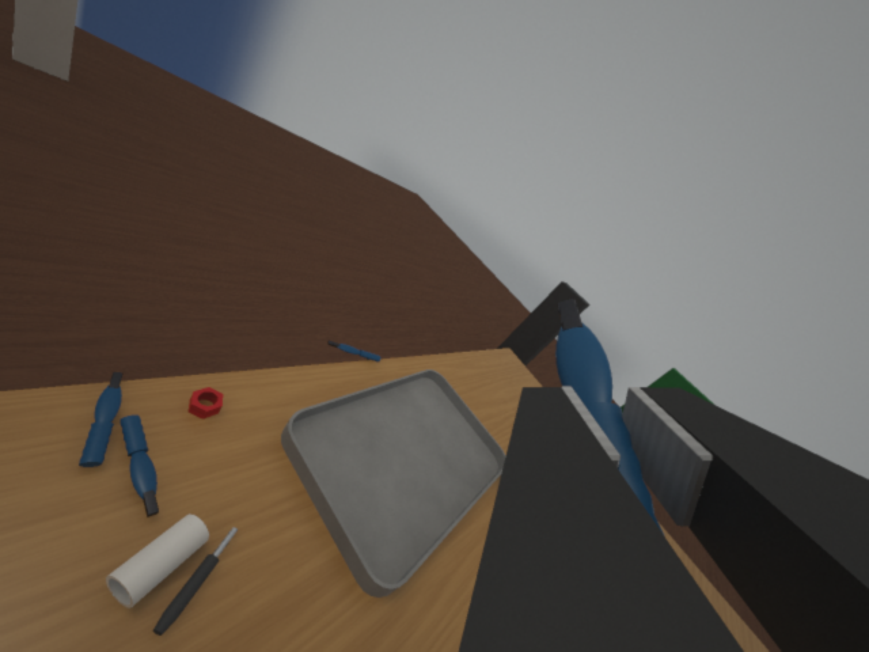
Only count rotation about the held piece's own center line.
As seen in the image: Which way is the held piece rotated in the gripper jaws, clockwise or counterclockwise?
counterclockwise
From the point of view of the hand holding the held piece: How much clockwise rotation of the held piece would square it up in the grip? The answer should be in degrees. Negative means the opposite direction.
23
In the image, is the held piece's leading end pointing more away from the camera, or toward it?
away
